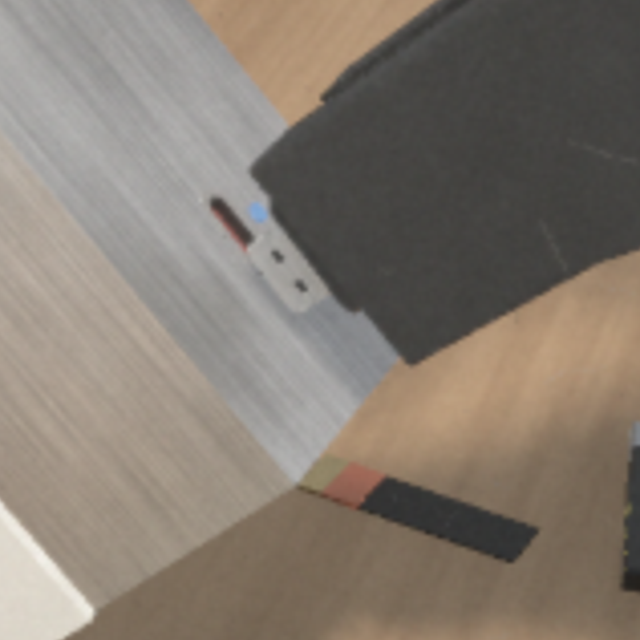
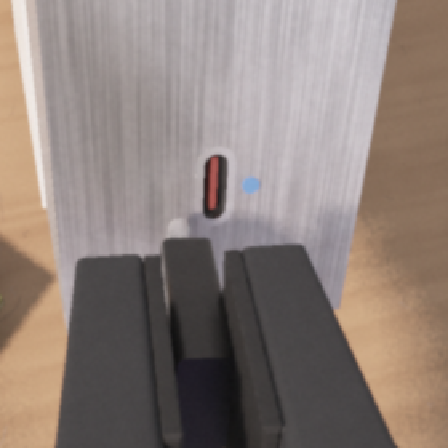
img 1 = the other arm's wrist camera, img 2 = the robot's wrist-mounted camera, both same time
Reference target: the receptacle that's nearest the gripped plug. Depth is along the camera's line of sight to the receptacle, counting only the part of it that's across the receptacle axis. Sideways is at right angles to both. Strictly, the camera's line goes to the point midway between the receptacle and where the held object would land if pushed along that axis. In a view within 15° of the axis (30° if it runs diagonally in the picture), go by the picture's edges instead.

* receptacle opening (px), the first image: (238, 231)
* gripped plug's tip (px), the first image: (274, 279)
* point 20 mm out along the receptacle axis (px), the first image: (375, 130)
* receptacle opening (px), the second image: (215, 187)
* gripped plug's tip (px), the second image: (177, 247)
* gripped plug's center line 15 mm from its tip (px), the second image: (191, 333)
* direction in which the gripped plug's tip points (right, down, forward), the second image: [-0.10, -0.69, 0.72]
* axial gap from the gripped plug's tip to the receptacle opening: 4 mm
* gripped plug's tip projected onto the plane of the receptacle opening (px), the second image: (171, 230)
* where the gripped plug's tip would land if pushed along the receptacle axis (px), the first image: (251, 295)
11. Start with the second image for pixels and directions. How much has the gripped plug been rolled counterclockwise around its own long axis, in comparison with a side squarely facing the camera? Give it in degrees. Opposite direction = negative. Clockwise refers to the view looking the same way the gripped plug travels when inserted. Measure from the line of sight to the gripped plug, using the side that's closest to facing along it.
-9
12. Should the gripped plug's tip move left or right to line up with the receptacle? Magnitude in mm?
6 mm right
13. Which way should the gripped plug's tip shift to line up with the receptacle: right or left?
right
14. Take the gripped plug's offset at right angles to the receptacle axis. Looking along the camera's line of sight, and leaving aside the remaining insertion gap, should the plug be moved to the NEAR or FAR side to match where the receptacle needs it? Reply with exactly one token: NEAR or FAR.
NEAR
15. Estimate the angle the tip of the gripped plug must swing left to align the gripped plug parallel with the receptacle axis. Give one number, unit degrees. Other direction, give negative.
+6
